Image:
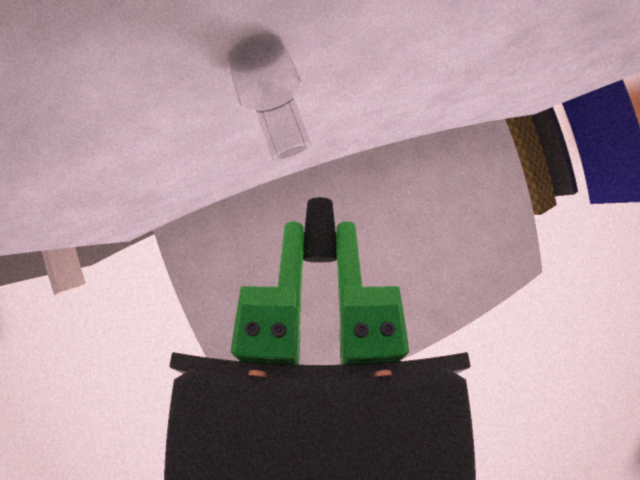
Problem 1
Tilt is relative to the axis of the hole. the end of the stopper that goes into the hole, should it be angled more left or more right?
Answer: left
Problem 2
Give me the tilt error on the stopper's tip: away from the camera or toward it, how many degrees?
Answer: Away from the camera, 21°
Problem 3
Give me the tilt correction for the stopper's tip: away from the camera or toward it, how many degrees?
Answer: Toward the camera, 21°
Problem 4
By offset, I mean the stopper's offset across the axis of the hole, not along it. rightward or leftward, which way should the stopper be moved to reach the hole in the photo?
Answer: leftward
